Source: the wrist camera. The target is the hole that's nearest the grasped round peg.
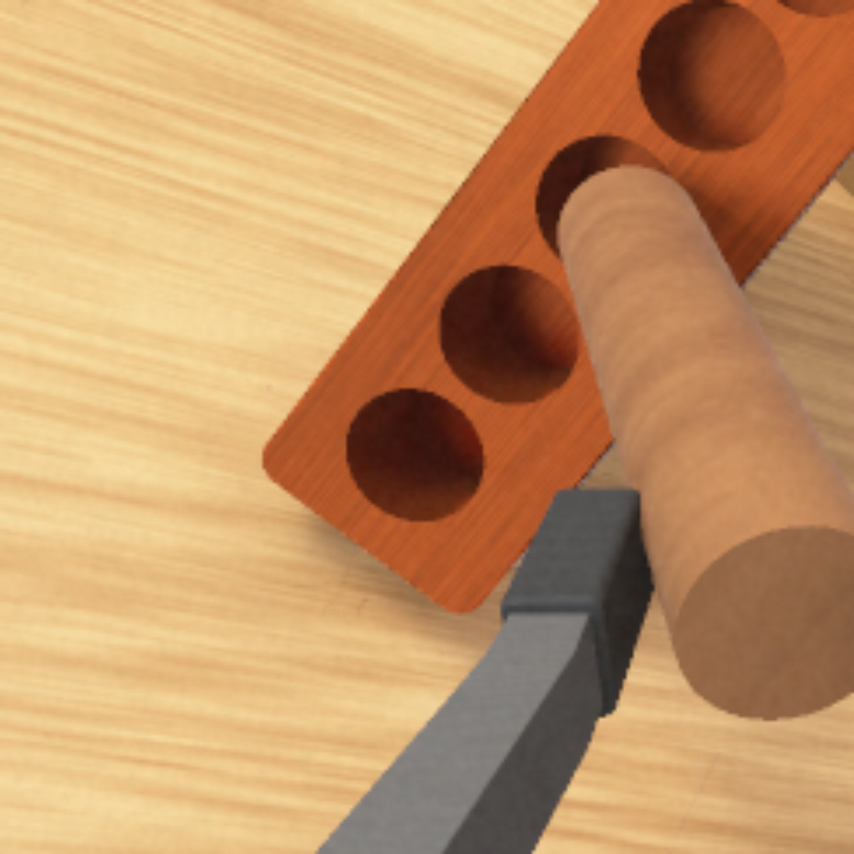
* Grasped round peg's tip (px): (630, 235)
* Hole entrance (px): (608, 209)
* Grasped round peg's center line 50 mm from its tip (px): (690, 380)
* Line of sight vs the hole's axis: 14 degrees
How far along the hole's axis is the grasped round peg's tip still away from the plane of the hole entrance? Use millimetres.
Unclear from nearly end-on: probably 0 to 9 mm. A look from the side would settle it.
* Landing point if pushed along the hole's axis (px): (639, 230)
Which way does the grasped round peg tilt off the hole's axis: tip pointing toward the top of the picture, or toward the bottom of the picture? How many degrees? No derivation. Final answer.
Up, 14 degrees
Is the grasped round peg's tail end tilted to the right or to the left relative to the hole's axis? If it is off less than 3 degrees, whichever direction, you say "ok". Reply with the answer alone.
Right
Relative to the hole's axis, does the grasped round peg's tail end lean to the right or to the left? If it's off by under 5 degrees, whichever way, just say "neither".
Right
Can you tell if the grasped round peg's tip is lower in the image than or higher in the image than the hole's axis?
Lower
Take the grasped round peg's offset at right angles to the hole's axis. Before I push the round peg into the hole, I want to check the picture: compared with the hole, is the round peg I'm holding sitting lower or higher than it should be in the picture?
lower
